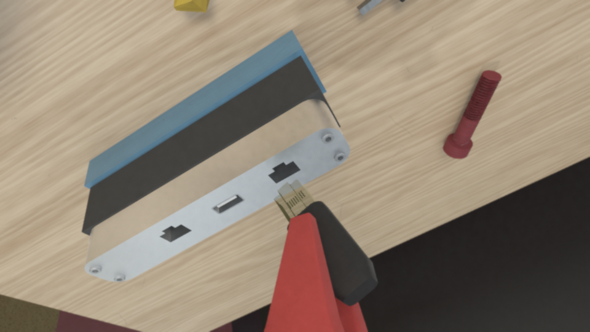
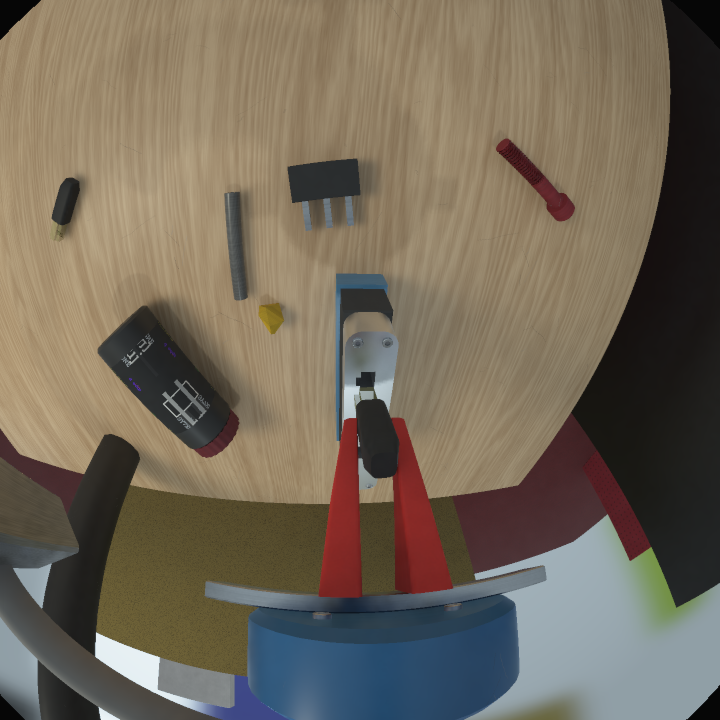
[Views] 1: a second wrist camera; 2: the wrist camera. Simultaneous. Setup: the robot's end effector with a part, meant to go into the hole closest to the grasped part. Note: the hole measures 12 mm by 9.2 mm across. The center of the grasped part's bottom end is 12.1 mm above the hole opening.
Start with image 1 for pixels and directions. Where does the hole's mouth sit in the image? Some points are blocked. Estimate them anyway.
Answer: [284, 172]
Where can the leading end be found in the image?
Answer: [289, 192]
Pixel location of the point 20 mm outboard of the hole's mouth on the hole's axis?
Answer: [296, 210]
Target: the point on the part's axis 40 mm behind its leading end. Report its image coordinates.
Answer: [347, 274]
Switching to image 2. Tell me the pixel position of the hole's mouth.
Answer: [367, 381]
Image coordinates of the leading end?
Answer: [366, 398]
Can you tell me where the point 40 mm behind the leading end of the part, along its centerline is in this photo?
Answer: [380, 453]
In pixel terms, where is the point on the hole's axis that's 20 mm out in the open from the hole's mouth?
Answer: [372, 410]
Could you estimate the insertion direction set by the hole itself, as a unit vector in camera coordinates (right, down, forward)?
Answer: [-0.08, -0.59, 0.80]
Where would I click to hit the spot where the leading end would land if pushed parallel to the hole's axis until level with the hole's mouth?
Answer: [363, 381]
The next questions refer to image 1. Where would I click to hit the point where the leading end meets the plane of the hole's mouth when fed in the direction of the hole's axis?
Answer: [282, 170]
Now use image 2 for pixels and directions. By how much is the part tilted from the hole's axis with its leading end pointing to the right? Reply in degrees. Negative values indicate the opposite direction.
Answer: -3
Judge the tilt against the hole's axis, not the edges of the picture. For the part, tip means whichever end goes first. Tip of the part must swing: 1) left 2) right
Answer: 2
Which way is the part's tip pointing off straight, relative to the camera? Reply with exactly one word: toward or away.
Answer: away
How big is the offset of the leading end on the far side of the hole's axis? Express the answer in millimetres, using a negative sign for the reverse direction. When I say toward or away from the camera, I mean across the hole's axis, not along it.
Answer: -0.4
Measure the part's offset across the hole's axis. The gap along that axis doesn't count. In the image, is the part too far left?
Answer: Yes
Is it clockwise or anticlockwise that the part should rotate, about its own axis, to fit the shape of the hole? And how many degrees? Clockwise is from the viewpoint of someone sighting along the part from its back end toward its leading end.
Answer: Clockwise, 2°
